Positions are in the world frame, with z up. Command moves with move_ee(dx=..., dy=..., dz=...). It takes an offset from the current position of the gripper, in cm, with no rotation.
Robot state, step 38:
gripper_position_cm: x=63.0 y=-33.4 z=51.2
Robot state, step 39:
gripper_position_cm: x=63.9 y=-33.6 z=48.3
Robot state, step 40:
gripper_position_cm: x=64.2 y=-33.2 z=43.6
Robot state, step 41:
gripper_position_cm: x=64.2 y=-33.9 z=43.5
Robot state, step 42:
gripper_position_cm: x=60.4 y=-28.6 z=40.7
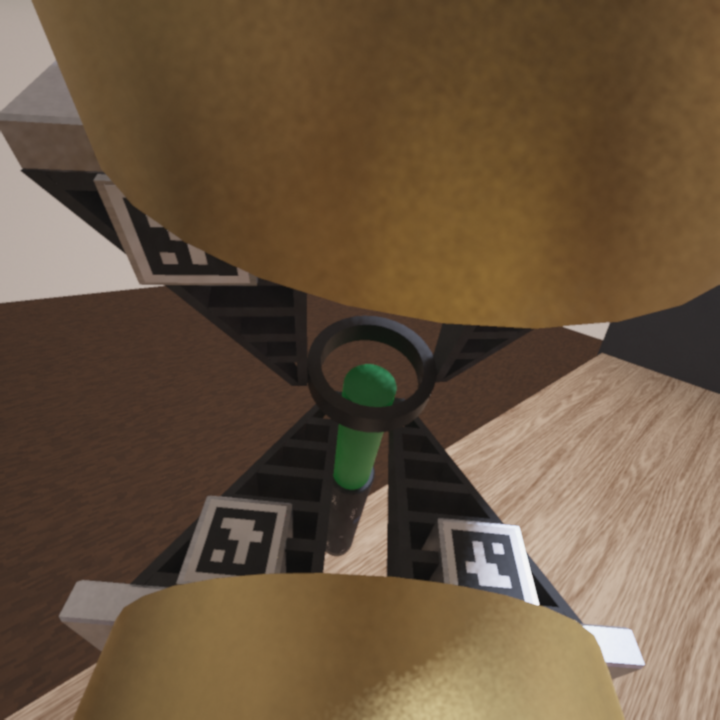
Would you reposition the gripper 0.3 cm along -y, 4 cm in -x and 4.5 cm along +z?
move_ee(dx=-4.0, dy=-0.3, dz=4.5)
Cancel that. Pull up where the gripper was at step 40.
x=64.2 y=-33.2 z=43.6
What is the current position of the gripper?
x=60.4 y=-28.6 z=40.7
